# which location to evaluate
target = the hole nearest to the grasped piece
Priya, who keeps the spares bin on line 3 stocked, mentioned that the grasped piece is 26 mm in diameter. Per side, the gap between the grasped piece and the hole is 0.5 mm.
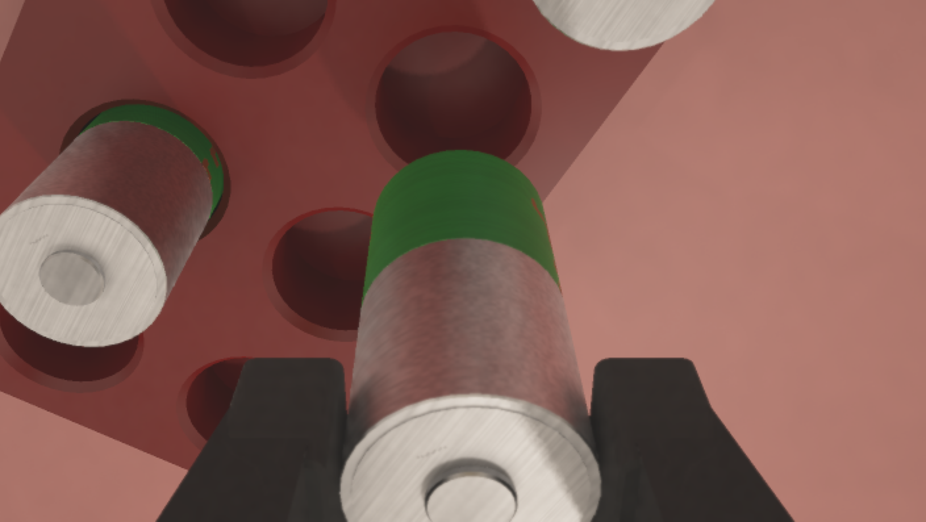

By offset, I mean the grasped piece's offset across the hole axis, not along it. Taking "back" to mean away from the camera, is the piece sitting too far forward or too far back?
too far back
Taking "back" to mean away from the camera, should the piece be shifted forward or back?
forward
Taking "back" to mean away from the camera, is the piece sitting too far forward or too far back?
too far back
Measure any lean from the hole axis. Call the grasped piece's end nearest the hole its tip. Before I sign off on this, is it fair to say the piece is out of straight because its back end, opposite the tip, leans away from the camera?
Yes
